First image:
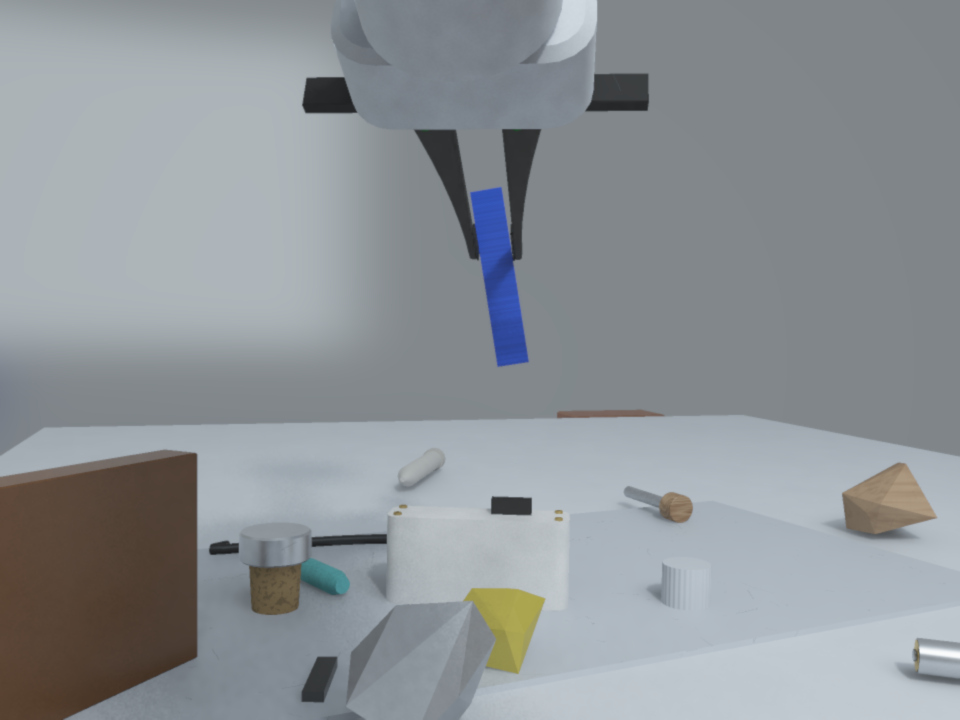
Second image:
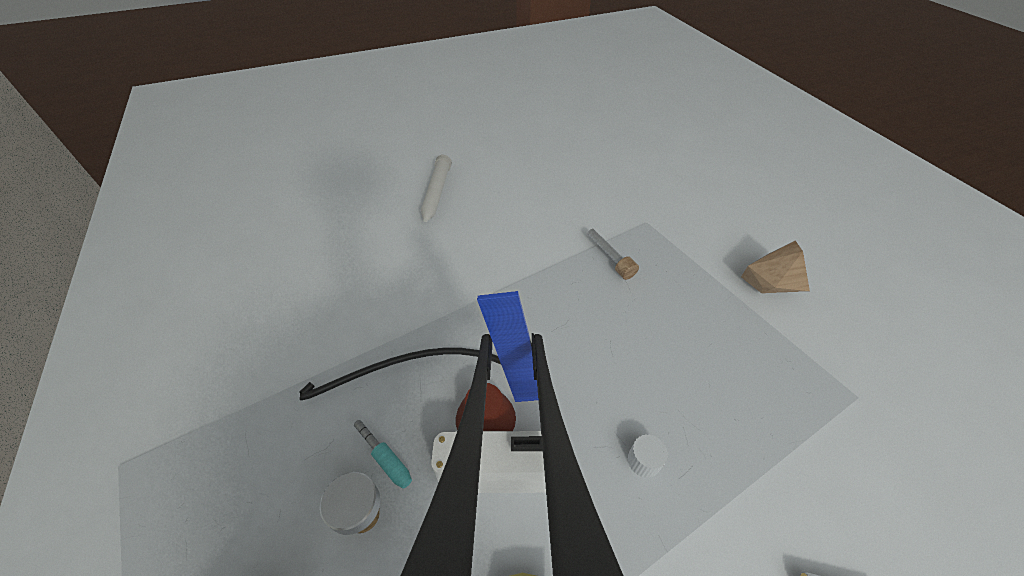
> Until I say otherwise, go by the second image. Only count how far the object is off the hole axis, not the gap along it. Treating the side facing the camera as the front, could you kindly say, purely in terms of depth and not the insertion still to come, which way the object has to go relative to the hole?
Toward the back

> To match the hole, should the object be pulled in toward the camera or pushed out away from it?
Pushed out

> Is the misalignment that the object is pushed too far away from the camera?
No

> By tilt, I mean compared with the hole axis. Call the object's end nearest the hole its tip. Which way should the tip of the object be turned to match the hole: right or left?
Left

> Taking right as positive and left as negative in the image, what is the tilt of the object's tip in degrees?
9.8°

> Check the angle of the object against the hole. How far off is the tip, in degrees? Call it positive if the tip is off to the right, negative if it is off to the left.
+9.8°
